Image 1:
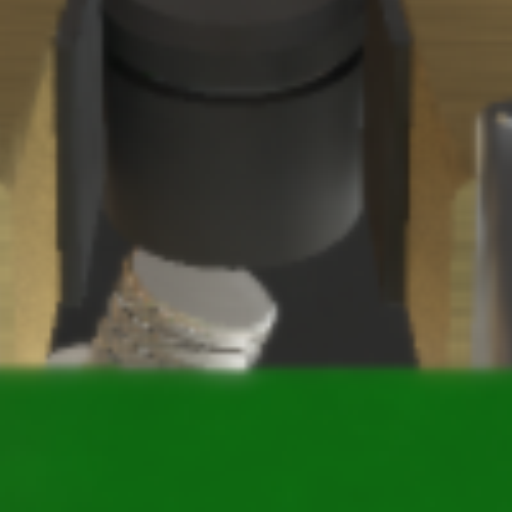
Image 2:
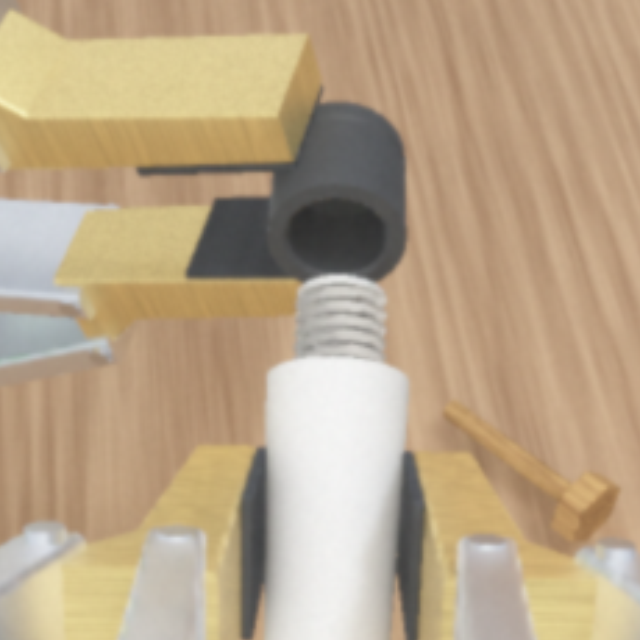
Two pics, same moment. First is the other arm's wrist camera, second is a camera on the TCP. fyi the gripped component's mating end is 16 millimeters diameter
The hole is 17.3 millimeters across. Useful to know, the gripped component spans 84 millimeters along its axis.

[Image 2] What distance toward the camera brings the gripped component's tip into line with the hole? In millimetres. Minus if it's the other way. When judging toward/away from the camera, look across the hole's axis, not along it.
2.8

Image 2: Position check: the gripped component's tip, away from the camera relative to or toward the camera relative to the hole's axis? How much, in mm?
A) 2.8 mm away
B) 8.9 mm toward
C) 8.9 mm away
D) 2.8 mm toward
A

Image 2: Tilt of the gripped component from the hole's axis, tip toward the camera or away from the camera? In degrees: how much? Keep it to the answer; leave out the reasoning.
toward, 21.5°

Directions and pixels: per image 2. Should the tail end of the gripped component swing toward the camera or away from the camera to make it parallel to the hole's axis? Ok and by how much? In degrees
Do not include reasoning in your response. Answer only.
toward, 21.5°
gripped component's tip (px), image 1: [202, 283]
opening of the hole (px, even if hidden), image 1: [232, 197]
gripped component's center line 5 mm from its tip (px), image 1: [184, 325]
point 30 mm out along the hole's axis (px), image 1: [232, 446]
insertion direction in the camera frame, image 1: [0.01, -0.89, -0.46]
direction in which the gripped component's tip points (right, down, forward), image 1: [0.36, -0.87, -0.33]
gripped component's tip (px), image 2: [341, 293]
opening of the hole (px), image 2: [337, 240]
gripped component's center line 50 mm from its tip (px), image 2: [330, 581]
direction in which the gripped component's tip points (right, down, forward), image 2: [0.03, -0.98, 0.22]
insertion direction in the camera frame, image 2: [0.01, -0.83, 0.56]
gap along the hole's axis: 10.1 mm
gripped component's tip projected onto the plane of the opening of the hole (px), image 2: [342, 252]
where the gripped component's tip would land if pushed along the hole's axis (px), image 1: [201, 195]

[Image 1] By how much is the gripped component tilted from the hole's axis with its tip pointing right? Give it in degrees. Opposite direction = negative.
20.6

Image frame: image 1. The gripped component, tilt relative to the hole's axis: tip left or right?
right
